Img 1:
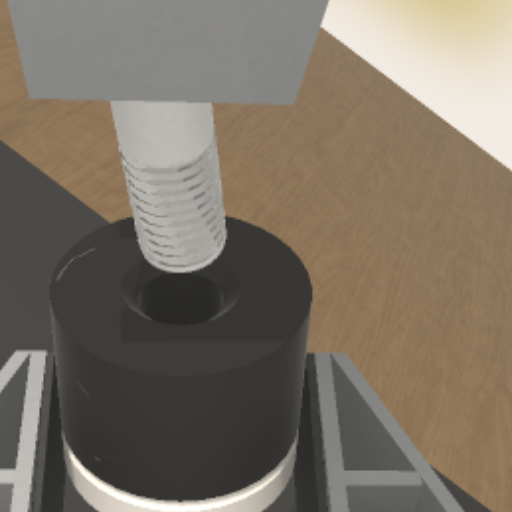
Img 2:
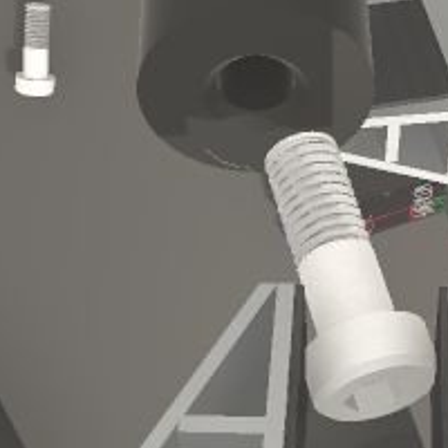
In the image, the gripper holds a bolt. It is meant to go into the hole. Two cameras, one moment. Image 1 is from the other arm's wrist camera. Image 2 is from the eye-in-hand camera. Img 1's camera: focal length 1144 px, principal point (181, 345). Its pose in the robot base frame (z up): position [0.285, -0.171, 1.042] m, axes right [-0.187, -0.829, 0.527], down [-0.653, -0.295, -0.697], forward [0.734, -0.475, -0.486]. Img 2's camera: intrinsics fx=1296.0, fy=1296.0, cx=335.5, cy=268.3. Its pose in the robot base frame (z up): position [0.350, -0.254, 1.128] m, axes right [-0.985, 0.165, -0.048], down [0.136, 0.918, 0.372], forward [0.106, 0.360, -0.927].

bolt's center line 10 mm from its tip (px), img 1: (170, 162)
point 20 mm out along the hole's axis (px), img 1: (181, 103)
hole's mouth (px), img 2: (256, 94)
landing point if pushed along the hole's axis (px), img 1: (182, 315)
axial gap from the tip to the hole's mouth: 8.8 mm
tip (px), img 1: (183, 240)
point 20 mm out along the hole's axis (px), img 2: (258, 241)
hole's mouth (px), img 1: (180, 286)
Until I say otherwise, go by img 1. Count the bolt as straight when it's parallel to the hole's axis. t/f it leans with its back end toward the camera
true
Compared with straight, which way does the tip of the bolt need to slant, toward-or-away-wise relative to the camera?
Toward the camera
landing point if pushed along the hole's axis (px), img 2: (297, 92)
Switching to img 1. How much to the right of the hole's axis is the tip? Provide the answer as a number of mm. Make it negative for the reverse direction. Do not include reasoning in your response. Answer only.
0.2
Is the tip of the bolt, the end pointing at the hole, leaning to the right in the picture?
Yes
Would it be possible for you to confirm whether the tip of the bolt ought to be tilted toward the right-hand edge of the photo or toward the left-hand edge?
It ought to be tilted toward the left-hand edge.
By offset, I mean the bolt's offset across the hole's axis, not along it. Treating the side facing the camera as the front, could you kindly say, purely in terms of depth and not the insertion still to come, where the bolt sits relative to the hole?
In front of it
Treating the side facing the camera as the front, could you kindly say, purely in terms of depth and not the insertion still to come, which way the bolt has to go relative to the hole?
Toward the back
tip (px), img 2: (300, 153)
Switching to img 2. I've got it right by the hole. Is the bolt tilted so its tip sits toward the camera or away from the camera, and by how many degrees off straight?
Tip toward the camera, 6°
